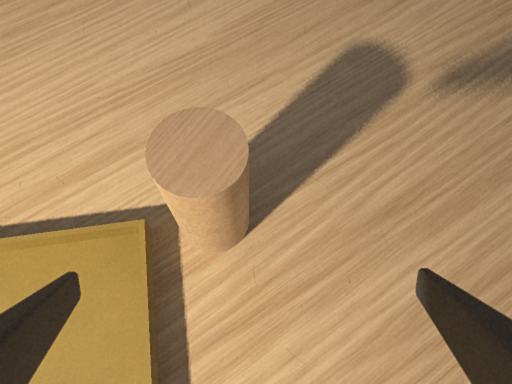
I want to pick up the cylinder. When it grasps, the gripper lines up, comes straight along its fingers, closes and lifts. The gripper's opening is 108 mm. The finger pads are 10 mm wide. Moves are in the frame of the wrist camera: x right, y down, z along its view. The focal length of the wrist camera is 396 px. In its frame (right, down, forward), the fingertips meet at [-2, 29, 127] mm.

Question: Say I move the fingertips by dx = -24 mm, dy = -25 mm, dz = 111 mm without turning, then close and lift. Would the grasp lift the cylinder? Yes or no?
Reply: Yes

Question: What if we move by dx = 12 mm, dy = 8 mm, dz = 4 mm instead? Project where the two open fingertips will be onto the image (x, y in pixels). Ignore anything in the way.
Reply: [120, 307] and [447, 303]

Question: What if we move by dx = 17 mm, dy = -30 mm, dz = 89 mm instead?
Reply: [184, 189] and [382, 188]

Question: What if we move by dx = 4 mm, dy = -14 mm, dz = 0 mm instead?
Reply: [93, 241] and [429, 238]

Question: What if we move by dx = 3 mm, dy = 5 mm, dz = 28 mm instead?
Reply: [120, 281] and [396, 278]

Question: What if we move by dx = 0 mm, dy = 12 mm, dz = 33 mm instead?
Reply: [116, 294] and [383, 291]
